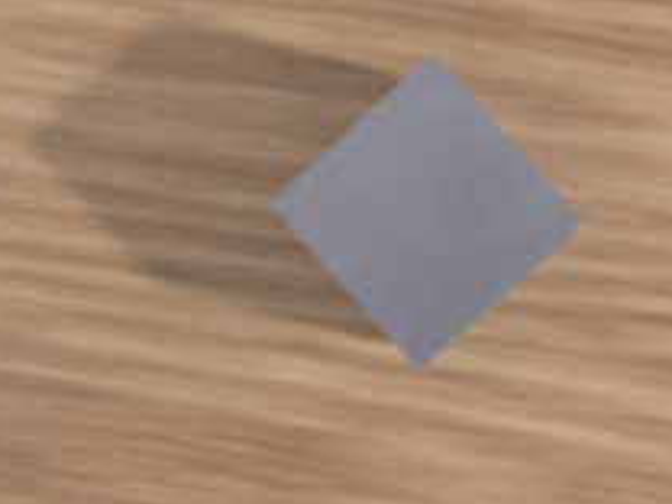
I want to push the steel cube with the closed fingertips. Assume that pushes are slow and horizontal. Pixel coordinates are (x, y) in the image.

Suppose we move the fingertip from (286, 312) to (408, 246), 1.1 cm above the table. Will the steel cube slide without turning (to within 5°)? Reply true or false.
true
